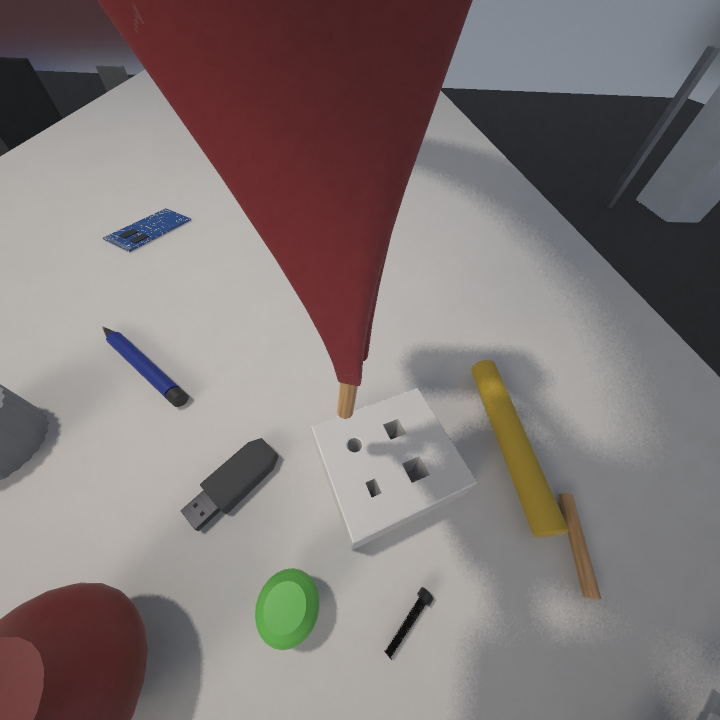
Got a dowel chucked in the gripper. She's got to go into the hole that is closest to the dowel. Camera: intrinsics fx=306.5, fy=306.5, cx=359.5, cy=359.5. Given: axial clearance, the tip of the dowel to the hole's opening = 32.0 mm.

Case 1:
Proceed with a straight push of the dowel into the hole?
No. Swing the dowel's top 4° left and 6° to the near side, pivoting on its bottom. Move the dowel 4.8 mm right. Then guide it straight in.
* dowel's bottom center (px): [345, 411]
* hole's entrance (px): [354, 444]
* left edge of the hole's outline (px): [347, 444]
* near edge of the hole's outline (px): [354, 451]
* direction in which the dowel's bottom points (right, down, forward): [-0.11, 0.69, 0.72]
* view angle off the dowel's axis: 34°
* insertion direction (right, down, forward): [-0.05, 0.62, 0.79]
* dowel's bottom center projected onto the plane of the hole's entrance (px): [344, 444]
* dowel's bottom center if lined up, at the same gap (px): [357, 412]
